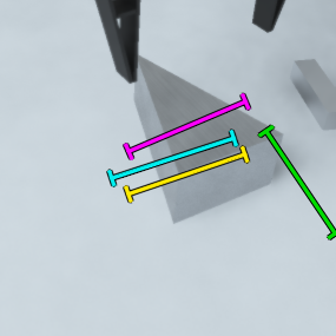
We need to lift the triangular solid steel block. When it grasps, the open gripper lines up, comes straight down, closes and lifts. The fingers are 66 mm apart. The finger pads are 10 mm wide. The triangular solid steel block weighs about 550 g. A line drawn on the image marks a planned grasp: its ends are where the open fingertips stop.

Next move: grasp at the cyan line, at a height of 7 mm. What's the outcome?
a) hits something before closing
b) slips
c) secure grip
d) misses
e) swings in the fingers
c
